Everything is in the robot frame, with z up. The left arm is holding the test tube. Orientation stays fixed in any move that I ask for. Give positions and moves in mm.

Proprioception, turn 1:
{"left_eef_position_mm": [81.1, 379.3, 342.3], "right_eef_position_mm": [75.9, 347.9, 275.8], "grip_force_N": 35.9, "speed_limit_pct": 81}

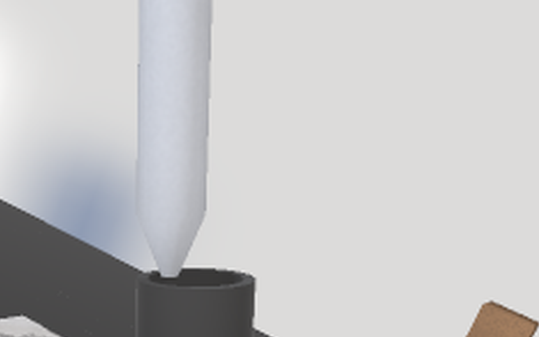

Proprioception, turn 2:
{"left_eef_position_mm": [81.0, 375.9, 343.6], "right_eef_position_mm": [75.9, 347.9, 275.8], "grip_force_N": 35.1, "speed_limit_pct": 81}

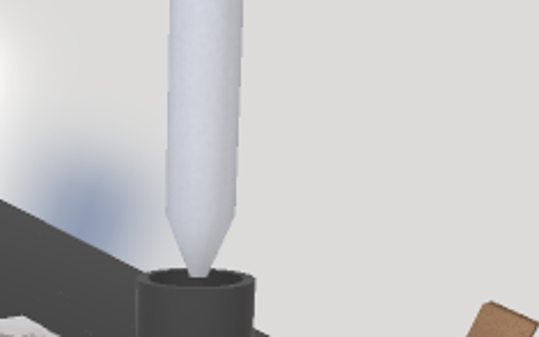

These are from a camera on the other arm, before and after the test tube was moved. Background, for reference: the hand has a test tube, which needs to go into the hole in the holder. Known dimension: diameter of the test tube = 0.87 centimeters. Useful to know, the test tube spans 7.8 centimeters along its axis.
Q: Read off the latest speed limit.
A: 81%
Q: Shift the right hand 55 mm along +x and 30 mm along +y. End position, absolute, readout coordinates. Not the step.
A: [130.9, 377.9, 275.8]
